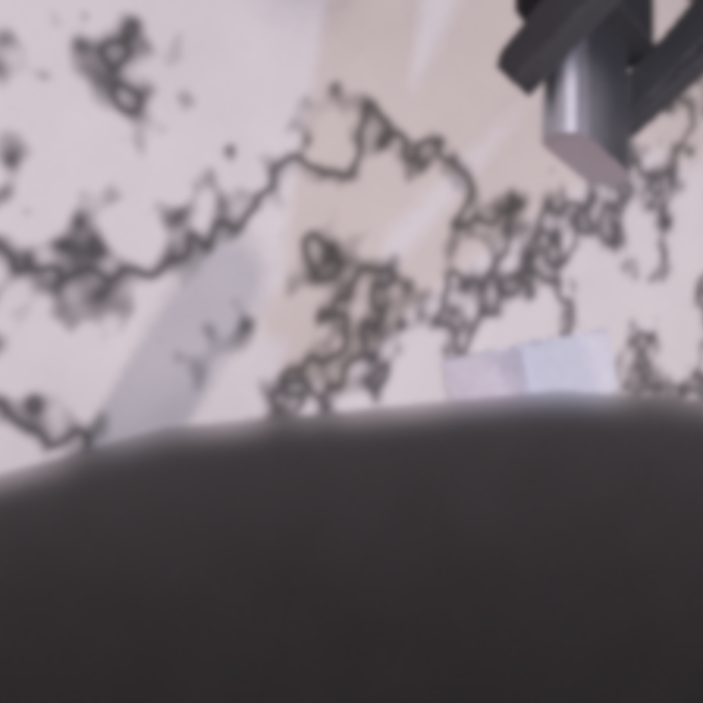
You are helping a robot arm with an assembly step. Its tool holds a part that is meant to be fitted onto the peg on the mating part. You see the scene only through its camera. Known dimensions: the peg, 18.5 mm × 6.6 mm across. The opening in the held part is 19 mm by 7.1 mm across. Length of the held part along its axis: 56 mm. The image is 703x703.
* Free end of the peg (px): [587, 160]
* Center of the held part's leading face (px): [528, 342]
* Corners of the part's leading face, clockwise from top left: [437, 359], [530, 340], [610, 327], [524, 345]
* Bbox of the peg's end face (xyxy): [542, 131, 629, 186]
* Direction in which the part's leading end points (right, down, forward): [-0.17, -0.98, 0.09]
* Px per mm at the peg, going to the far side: 3.2

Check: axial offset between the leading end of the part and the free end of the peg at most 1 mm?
No
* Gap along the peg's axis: 25 mm
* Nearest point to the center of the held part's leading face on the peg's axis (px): [588, 338]
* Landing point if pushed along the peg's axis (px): [530, 167]

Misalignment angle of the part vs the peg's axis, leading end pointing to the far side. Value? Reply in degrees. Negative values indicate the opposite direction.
-18

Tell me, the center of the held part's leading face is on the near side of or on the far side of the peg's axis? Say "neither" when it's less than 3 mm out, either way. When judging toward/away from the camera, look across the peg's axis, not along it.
neither

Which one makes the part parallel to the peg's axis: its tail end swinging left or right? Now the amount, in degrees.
Left, 10 degrees

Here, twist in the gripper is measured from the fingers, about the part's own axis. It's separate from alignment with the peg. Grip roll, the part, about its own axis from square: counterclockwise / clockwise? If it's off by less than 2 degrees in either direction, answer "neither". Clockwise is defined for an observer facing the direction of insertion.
Counterclockwise

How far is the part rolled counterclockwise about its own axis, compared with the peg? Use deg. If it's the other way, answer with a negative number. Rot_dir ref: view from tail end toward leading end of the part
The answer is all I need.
+1
